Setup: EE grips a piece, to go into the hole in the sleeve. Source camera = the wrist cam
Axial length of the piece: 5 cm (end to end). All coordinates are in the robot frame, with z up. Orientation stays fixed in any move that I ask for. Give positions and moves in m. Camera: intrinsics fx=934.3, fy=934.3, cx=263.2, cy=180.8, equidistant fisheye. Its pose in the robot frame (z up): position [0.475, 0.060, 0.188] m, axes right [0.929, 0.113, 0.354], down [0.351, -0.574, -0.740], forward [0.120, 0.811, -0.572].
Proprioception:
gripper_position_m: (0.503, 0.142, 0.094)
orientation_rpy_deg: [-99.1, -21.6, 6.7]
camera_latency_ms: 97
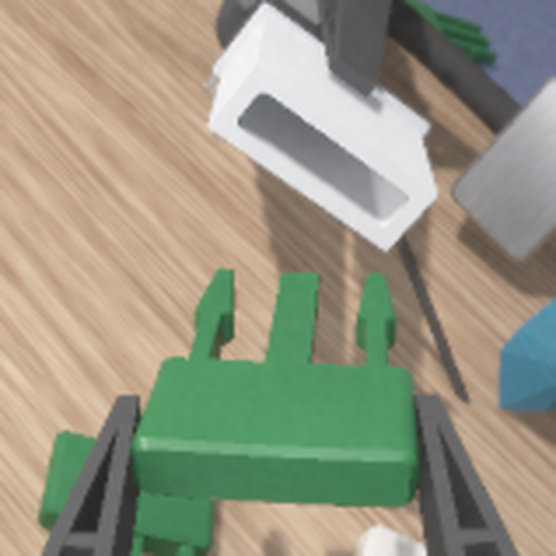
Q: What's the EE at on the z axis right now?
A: 0.094 m
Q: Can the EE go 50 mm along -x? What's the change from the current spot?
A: (-0.050, 0.000, 0.000)
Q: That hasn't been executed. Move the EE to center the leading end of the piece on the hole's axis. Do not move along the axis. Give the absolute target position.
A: (0.500, 0.145, 0.112)
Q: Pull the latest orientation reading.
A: [-99.1, -21.6, 6.7]
